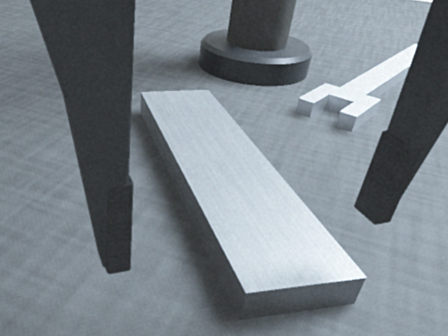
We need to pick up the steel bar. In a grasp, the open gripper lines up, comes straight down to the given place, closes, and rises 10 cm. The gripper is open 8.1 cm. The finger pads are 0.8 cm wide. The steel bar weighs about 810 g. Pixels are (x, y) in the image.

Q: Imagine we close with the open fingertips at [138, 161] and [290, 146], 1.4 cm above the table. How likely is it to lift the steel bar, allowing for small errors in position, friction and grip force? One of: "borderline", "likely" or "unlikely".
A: borderline
